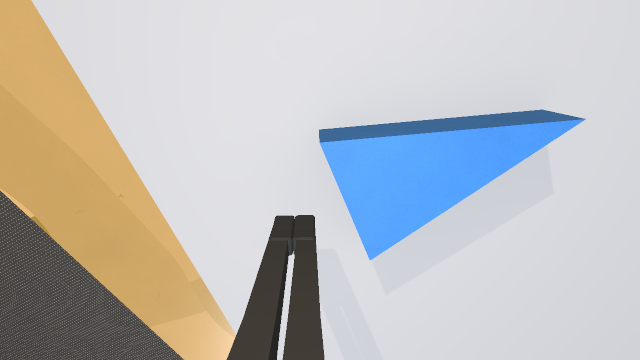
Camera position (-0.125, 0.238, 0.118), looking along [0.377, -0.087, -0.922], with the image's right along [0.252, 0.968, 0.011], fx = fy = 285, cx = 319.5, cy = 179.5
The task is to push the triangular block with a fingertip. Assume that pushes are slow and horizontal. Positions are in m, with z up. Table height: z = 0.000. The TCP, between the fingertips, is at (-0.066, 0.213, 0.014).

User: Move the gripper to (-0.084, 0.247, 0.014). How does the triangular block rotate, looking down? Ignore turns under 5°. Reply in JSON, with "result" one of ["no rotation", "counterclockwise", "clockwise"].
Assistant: {"result": "clockwise"}
